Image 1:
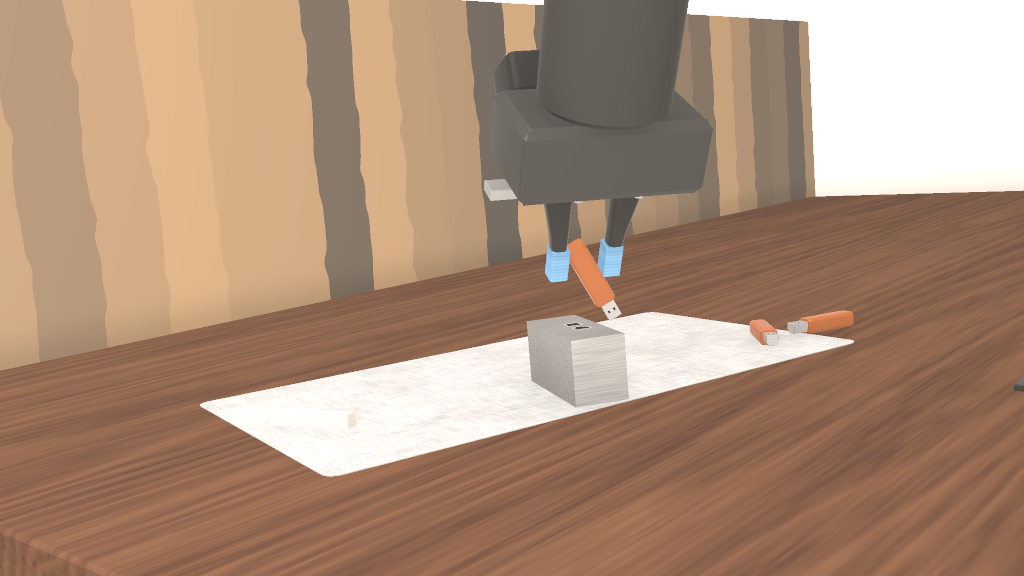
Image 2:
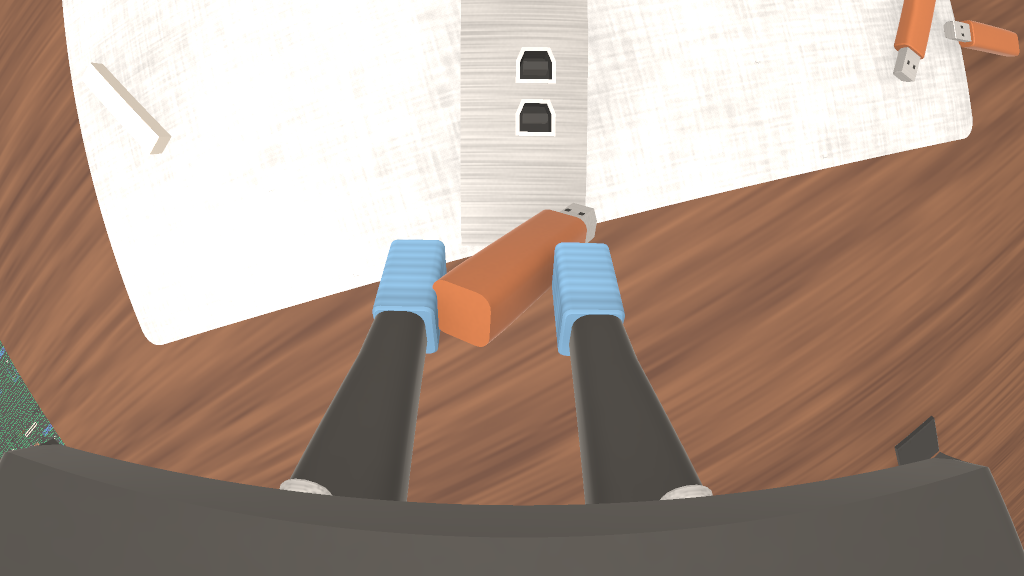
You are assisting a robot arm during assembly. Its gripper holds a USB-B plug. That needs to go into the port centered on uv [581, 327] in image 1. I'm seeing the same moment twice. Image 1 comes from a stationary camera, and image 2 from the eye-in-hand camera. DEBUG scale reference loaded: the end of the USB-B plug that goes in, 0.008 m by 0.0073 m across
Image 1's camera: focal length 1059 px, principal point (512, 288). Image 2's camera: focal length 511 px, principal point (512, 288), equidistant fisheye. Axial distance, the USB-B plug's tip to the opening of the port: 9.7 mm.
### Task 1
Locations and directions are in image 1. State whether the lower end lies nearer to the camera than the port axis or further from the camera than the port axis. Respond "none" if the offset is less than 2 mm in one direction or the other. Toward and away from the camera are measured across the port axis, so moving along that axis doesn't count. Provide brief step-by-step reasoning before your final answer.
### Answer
Lower end at (613, 315), port at (581, 327)
Gap along the axis ≈ 9.7 mm
Pushed straight in, it lands at (615, 331)
Its miss has a component of 6.0 px nearer to the camera
Scale that way ≈ 0.31 px/mm
Offset = 6.0 / 0.31 = 19.4 mm
Answer: Nearer
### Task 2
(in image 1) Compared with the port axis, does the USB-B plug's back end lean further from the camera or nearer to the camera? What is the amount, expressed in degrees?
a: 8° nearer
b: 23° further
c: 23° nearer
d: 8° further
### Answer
c
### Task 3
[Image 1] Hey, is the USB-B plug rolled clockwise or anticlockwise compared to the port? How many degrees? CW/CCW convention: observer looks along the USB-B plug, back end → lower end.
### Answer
Clockwise, 8°
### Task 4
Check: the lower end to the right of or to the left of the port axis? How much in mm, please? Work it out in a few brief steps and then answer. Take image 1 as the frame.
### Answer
Lower end at (613, 315), port at (581, 327)
Gap along the axis ≈ 9.7 mm
Pushed straight in, it lands at (615, 331)
Its miss has a component of 33.4 px to the right
Scale that way ≈ 1.69 px/mm
Offset = 33.4 / 1.69 = 19.8 mm
Answer: Right, 19.8 mm
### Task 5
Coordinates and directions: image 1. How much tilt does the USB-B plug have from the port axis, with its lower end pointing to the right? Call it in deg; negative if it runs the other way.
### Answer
23
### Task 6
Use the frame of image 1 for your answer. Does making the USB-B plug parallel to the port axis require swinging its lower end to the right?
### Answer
No
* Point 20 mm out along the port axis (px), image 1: (578, 295)
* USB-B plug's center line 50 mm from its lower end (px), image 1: (574, 249)
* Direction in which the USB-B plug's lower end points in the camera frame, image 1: [0.48, 0.76, 0.44]
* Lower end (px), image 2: (582, 218)
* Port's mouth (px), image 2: (535, 117)
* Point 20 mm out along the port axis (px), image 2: (539, 112)
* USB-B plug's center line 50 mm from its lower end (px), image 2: (467, 308)
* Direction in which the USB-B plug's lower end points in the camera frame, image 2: [0.50, -0.41, 0.76]
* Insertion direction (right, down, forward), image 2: [0.00, -0.27, 0.96]
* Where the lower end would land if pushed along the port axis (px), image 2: (577, 213)
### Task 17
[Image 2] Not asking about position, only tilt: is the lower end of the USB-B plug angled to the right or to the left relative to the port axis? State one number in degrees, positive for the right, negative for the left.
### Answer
30
